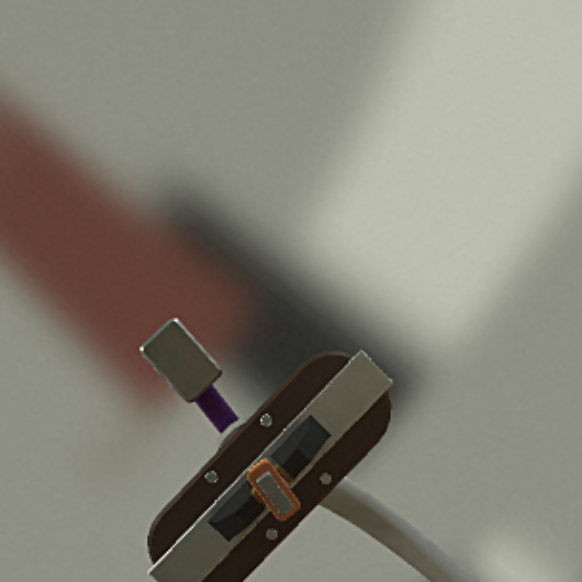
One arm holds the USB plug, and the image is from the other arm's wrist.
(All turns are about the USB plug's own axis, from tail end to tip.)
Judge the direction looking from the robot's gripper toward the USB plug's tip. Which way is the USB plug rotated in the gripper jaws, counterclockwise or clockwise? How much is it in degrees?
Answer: 10° counterclockwise
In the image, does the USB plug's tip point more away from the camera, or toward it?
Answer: Toward
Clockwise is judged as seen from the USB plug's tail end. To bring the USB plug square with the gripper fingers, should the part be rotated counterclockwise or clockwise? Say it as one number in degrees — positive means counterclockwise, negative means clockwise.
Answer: -10
